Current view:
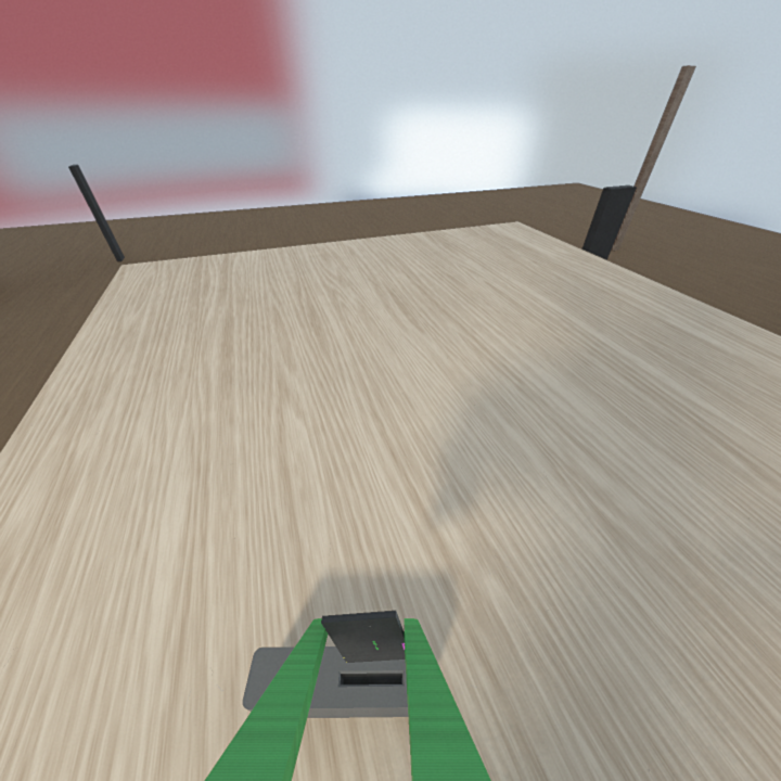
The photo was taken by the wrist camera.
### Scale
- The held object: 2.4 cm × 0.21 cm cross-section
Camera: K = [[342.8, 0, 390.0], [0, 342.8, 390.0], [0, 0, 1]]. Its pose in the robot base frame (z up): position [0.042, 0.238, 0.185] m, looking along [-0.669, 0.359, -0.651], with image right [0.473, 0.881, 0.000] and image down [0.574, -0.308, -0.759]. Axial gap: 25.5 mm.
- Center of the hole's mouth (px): (371, 678)
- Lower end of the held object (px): (378, 657)
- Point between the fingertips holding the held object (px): (366, 625)
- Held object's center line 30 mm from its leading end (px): (359, 619)
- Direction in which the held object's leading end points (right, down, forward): [0.18, 0.82, 0.54]
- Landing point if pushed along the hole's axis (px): (380, 673)
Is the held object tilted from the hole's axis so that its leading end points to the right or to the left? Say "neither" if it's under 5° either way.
Right
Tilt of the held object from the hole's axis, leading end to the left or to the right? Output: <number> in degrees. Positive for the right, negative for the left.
10
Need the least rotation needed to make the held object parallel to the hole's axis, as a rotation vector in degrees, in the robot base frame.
[-6, 12, 0]
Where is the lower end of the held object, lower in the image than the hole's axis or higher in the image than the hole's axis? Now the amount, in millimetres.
Higher, 1.7 mm
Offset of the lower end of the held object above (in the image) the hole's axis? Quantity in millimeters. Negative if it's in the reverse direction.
1.7
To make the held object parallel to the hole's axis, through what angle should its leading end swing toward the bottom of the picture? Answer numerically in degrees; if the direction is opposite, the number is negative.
-7
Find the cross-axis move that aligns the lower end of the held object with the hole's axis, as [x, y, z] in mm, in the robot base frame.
[-0.2, -3.8, 0.0]
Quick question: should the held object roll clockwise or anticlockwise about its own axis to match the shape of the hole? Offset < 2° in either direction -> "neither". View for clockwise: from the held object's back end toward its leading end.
neither
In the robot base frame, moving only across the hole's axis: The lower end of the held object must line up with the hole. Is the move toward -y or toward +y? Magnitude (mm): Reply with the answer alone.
-y, 3.8 mm
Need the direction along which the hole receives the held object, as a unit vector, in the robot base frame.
[0.00, 0.00, -1.00]
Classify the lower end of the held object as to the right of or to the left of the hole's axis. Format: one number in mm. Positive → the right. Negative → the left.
3.4
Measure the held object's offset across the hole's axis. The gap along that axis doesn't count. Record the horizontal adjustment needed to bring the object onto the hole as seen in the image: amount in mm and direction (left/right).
3.4 mm left
